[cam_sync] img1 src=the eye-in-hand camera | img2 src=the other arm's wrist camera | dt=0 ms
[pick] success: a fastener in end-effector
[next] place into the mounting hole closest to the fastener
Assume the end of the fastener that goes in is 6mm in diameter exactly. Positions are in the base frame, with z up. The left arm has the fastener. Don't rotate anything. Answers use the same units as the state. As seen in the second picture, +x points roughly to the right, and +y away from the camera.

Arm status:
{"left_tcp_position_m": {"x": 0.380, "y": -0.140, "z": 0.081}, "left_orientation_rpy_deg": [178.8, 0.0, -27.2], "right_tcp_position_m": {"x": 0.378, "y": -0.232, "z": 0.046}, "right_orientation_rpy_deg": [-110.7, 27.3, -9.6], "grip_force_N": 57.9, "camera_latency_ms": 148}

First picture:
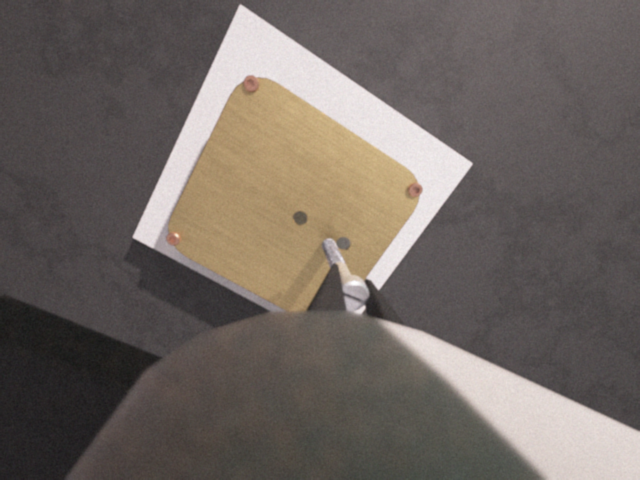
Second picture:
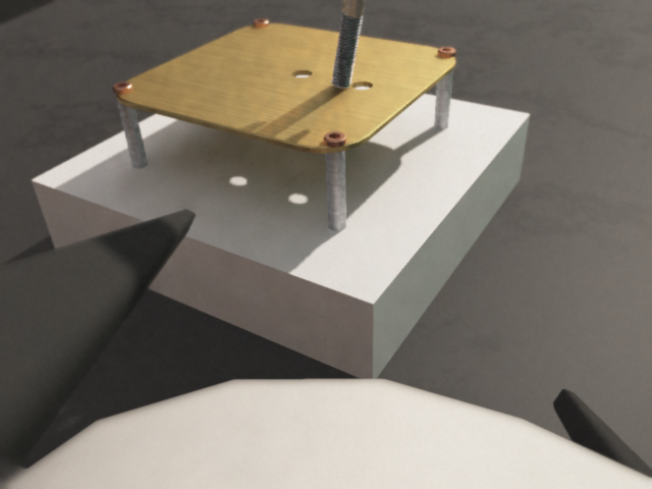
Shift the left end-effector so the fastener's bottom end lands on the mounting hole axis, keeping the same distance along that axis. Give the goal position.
{"x": 0.386, "y": -0.140, "z": 0.081}

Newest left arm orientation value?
[178.8, 0.0, -27.2]
